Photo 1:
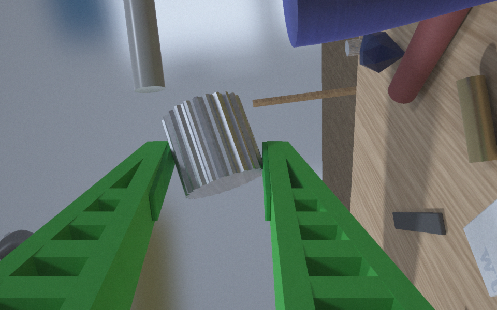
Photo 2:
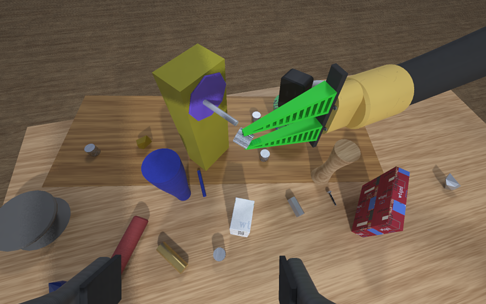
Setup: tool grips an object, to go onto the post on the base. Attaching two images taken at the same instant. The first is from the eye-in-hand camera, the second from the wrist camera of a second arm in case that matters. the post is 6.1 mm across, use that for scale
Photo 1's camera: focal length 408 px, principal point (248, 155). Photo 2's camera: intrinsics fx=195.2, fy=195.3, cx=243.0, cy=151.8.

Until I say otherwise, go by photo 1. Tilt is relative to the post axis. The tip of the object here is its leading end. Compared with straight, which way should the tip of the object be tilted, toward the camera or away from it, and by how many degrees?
Toward the camera, 13.3°
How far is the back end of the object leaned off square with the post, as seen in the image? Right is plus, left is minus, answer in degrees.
10.3°
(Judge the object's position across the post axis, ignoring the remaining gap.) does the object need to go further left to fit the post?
yes
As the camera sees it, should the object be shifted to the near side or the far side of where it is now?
the near side
